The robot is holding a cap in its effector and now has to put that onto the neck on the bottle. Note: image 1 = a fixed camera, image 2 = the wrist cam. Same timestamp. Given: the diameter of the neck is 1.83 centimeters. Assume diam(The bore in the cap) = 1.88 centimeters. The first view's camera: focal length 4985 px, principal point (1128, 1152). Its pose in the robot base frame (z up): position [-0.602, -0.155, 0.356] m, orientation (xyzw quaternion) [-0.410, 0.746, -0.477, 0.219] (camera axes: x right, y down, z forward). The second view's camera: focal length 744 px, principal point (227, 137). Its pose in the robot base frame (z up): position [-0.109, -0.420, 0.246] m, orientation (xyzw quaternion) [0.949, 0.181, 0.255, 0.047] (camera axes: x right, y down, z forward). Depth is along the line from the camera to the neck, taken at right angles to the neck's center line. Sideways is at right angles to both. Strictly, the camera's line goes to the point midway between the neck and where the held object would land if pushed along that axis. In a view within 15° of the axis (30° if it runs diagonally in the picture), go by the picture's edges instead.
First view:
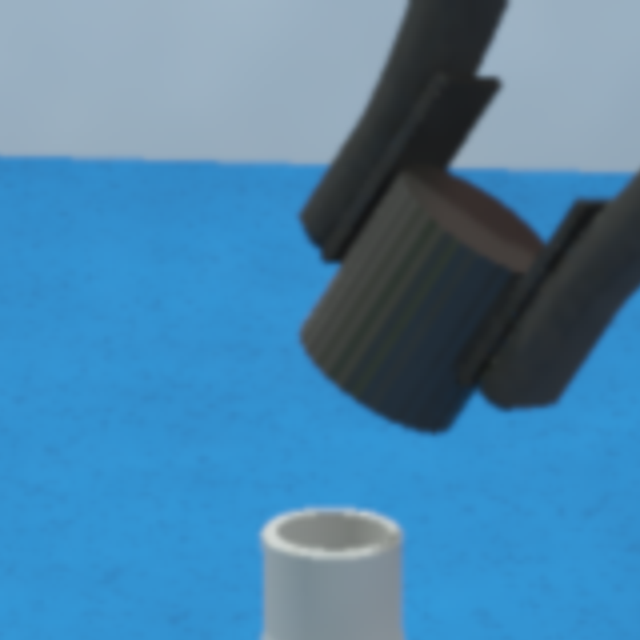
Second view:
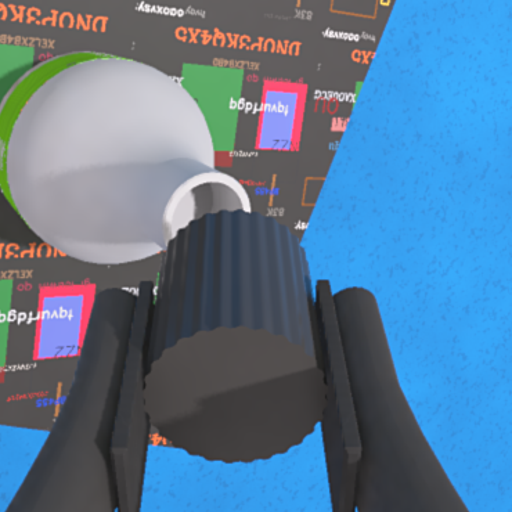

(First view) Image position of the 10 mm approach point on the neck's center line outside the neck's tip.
(332, 459)
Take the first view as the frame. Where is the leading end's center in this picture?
(375, 378)
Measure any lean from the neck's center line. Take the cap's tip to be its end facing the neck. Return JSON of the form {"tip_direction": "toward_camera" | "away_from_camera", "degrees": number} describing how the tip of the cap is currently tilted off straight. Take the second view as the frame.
{"tip_direction": "away_from_camera", "degrees": 13.1}
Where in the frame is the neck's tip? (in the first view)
(332, 531)
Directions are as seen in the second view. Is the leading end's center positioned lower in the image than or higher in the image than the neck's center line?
Lower
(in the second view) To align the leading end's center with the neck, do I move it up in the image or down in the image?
Up
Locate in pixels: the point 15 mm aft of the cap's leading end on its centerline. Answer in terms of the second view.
(234, 338)
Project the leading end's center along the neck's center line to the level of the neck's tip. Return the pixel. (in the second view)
(175, 230)
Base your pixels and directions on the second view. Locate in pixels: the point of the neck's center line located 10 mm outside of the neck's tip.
(234, 237)
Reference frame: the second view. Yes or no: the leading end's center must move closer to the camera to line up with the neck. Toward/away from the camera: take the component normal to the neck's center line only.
No
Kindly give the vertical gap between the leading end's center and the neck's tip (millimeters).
22.3
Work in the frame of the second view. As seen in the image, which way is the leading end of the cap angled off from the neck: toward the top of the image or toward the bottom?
top
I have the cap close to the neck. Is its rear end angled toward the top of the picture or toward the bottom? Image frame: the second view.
Bottom
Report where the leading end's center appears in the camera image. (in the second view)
(234, 272)
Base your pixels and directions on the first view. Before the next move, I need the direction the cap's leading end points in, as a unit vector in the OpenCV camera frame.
[-0.57, 0.72, 0.38]
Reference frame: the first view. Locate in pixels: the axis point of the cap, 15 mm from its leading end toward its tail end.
(436, 286)
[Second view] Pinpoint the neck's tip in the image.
(208, 221)
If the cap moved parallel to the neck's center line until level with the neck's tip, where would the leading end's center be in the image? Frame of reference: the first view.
(376, 541)
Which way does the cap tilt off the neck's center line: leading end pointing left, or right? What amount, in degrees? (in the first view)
30.9° left
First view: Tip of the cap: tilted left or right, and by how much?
Left by 30.9°
